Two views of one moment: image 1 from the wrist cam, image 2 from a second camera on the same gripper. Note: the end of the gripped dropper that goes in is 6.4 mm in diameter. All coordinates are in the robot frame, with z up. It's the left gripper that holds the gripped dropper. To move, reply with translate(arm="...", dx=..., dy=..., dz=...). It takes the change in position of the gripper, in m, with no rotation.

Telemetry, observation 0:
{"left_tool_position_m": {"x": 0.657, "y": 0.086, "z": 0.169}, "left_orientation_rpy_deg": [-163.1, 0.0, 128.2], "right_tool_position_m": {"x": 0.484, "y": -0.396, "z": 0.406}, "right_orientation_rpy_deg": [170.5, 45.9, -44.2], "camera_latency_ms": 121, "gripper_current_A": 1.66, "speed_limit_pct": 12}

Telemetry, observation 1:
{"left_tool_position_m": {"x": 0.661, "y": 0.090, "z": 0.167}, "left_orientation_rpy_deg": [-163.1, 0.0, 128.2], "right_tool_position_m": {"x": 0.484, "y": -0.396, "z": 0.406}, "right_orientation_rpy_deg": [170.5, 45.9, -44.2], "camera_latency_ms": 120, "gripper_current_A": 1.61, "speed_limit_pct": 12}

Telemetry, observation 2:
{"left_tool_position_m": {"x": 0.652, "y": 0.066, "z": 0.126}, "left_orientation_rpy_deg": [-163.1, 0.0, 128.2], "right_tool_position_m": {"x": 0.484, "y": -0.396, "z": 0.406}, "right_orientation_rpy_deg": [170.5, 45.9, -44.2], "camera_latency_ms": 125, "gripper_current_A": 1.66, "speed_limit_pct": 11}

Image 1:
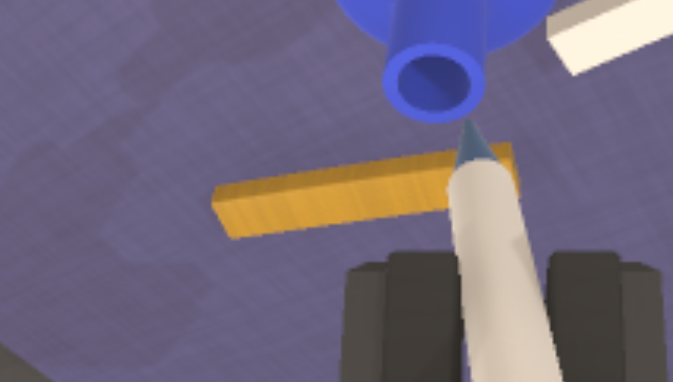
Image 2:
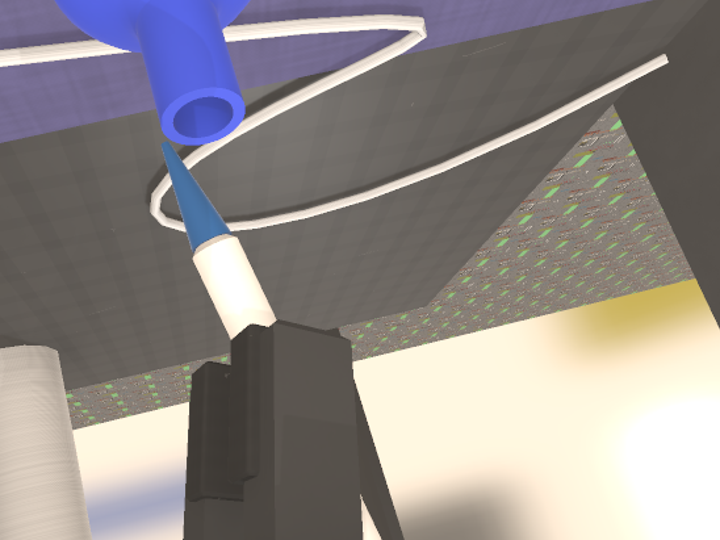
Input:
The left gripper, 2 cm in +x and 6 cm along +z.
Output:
translate(arm="left", dx=0.020, dy=0.000, dz=0.060)
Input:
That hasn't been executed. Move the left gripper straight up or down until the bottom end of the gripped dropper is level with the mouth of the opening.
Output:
translate(arm="left", dx=0.000, dy=0.000, dz=-0.002)
